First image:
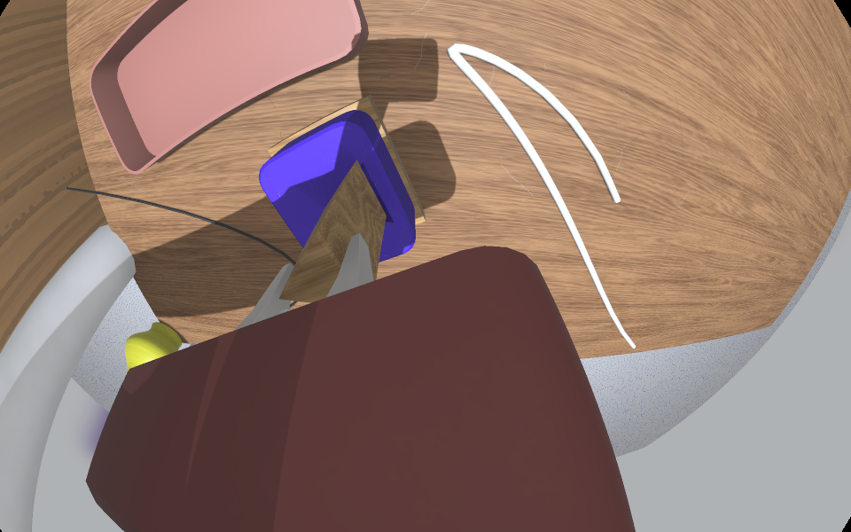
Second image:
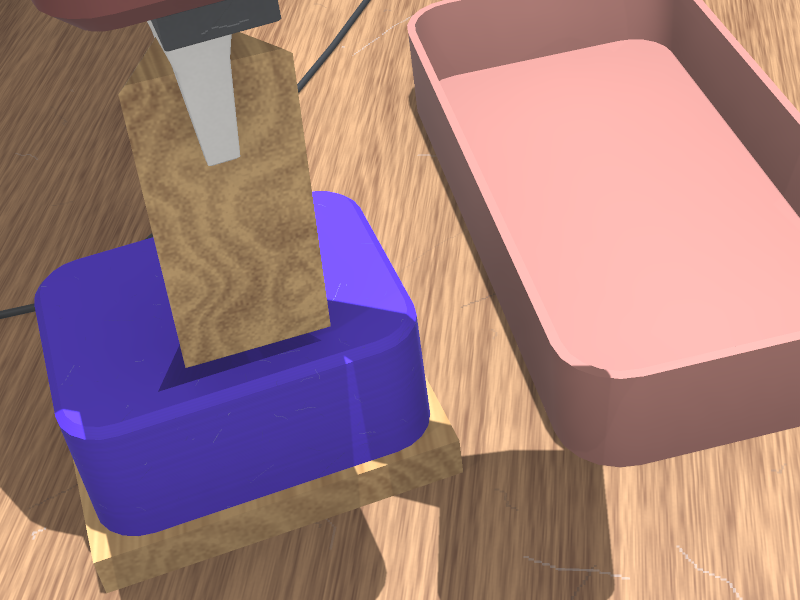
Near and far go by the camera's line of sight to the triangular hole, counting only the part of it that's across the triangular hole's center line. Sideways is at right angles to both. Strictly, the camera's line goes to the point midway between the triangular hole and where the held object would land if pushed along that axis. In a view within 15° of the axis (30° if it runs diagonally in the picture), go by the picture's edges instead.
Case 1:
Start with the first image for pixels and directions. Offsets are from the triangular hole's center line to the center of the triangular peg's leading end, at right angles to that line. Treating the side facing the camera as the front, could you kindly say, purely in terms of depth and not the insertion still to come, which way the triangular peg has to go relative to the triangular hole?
Toward the back

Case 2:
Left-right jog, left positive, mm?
-3.2 mm

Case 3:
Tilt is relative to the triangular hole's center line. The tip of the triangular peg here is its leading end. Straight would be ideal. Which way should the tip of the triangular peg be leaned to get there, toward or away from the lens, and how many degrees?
Toward the lens, 2°

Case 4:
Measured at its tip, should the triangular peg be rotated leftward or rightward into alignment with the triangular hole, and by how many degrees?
Leftward, 2°

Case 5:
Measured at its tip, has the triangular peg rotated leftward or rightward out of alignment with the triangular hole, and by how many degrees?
Rightward, 2°

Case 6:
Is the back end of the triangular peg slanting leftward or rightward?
It slants leftward.
